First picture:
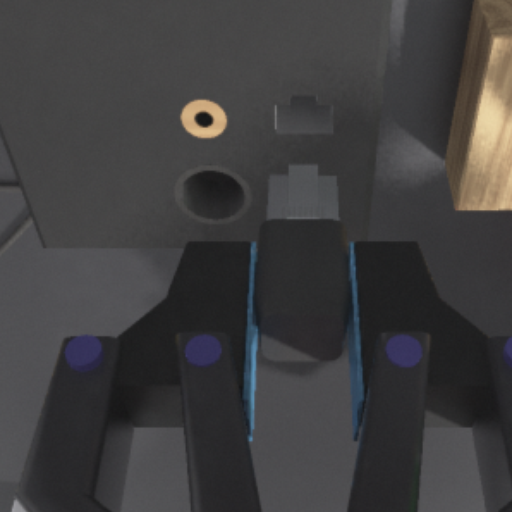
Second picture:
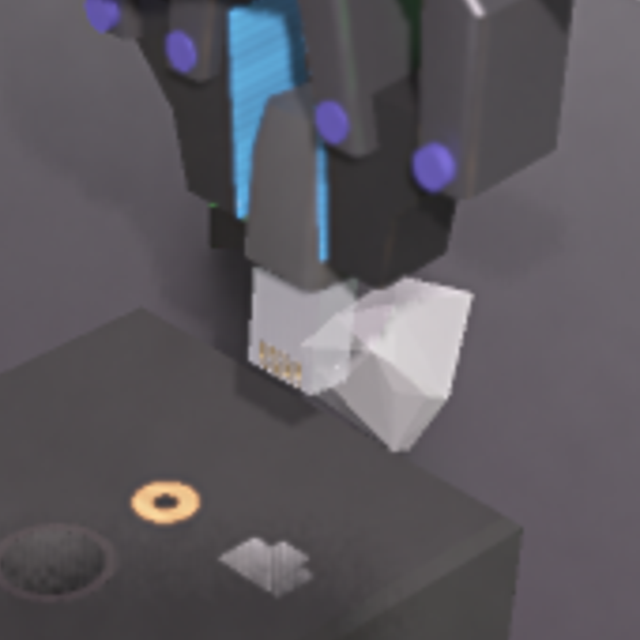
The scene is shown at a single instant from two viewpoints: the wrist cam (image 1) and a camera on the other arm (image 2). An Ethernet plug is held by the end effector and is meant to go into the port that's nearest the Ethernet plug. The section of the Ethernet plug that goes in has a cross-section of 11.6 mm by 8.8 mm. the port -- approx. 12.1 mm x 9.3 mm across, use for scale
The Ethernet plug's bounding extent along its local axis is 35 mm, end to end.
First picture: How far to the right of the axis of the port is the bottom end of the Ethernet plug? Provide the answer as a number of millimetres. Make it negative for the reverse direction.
-0.2

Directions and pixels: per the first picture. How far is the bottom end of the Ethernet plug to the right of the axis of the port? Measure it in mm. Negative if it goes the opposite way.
-0.2

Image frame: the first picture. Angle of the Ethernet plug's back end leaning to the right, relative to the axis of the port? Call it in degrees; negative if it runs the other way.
0

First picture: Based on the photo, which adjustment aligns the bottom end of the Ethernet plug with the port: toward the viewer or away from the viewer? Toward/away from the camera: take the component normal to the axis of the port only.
away

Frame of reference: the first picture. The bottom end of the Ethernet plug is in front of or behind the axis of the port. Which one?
in front

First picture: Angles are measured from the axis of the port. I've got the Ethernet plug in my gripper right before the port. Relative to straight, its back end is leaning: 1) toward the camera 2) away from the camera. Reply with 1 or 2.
1

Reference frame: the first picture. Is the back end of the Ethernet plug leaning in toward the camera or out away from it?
toward

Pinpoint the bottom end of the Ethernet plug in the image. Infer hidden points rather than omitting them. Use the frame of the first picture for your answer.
(302, 190)

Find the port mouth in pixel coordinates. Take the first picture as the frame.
(303, 119)

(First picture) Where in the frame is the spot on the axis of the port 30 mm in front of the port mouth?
(304, 216)

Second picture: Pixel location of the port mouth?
(266, 566)

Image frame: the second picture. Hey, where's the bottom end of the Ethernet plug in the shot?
(297, 371)

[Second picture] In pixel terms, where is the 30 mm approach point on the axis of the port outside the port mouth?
(270, 378)

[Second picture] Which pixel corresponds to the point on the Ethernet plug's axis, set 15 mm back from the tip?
(307, 263)

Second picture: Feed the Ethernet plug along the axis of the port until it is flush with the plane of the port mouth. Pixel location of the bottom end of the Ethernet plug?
(291, 551)

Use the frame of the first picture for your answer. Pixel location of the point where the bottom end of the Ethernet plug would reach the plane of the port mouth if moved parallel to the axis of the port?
(302, 98)
